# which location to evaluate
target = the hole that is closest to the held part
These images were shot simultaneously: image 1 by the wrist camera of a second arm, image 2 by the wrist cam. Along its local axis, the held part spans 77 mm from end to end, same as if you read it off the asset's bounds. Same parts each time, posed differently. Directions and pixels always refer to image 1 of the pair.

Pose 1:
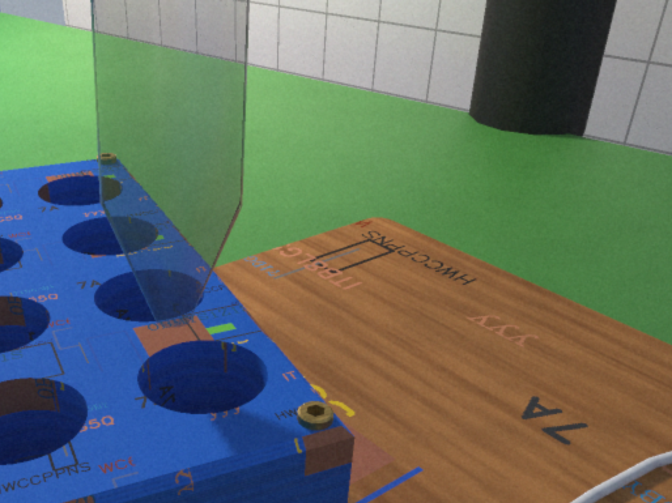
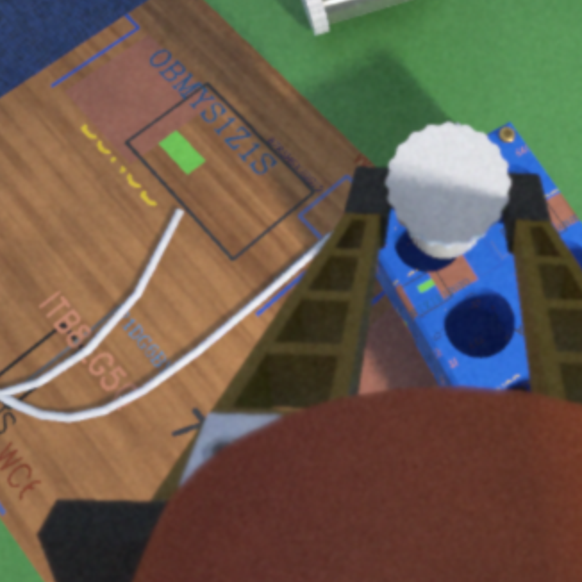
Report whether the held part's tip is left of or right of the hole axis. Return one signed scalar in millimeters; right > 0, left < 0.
-5.4
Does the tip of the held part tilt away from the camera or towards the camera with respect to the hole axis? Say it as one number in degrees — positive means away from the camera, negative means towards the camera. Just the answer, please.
-9.6
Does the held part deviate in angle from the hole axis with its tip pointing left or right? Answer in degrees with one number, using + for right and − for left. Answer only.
-3.1
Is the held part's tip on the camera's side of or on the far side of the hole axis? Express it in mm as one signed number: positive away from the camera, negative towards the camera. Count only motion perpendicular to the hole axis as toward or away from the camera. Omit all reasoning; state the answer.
2.1
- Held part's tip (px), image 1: (172, 321)

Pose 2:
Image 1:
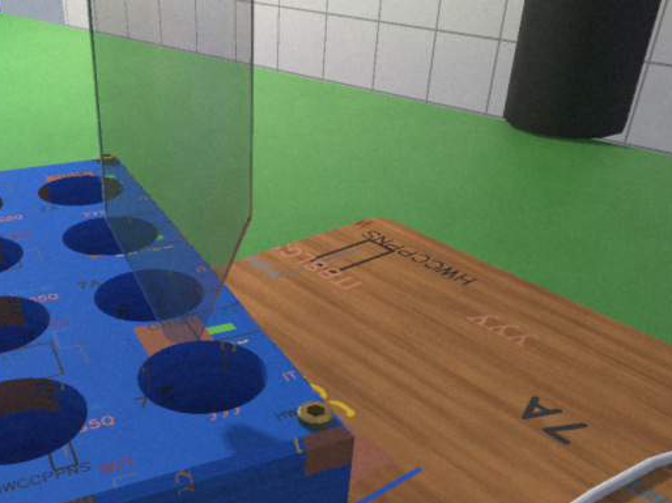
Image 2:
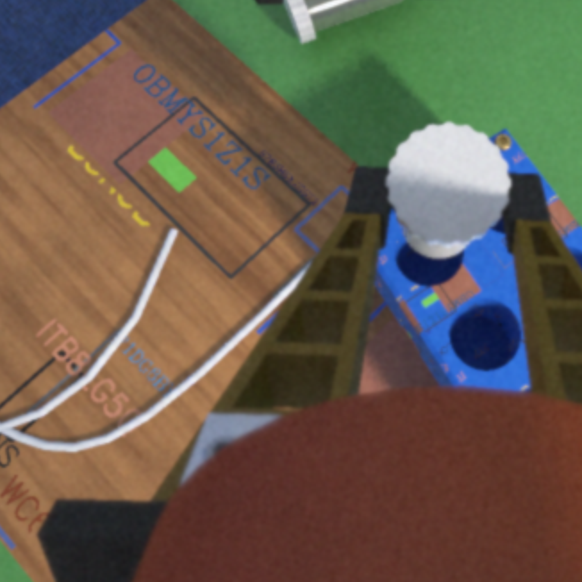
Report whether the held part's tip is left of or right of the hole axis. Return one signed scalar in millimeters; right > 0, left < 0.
-3.4
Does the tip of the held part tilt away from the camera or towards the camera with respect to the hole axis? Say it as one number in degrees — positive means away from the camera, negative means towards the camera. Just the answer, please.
-8.7
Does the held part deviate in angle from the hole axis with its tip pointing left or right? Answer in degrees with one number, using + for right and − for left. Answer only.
-1.0
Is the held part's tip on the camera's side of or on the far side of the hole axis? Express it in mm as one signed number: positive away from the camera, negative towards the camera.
-3.8
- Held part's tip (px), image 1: (183, 336)

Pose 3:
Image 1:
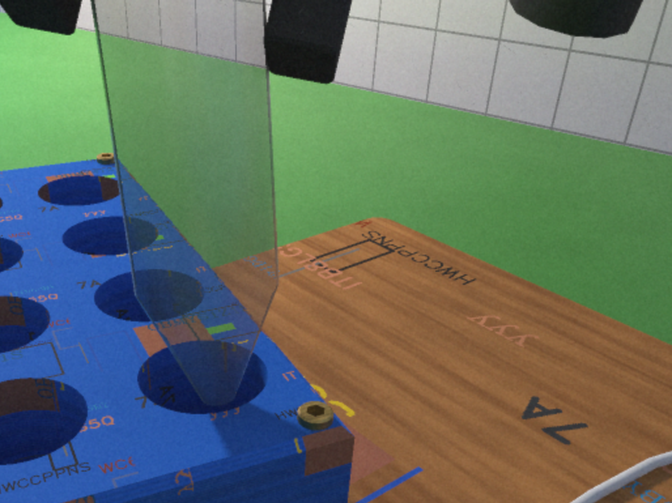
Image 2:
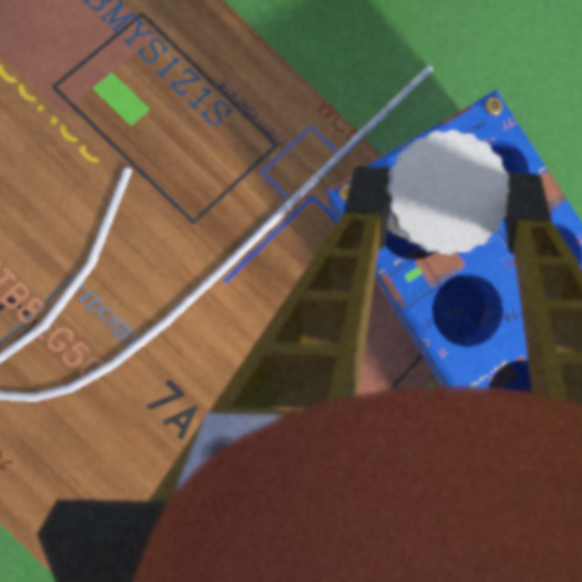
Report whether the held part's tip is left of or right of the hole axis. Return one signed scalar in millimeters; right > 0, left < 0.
2.8
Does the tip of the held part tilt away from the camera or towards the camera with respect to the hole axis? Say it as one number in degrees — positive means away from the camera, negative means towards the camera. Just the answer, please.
-6.7
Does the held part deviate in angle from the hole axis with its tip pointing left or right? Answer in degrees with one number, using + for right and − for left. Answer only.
3.4
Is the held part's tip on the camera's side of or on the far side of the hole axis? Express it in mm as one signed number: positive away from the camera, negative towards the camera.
-8.8
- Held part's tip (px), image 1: (218, 397)
